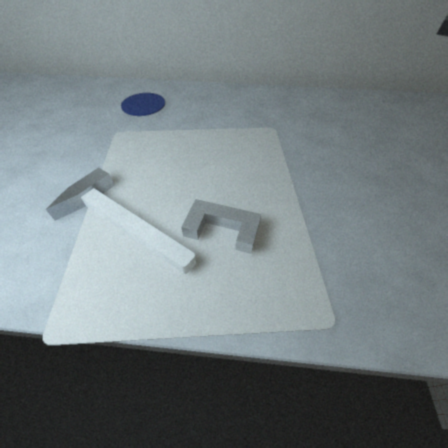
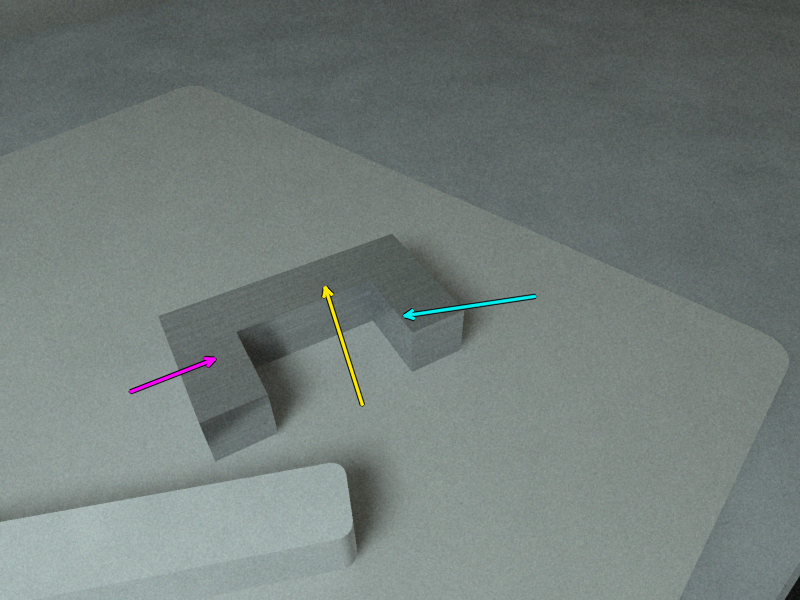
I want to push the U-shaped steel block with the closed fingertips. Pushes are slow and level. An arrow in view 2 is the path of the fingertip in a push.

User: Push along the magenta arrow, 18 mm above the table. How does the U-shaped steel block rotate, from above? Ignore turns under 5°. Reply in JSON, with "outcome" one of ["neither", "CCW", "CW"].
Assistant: {"outcome": "neither"}
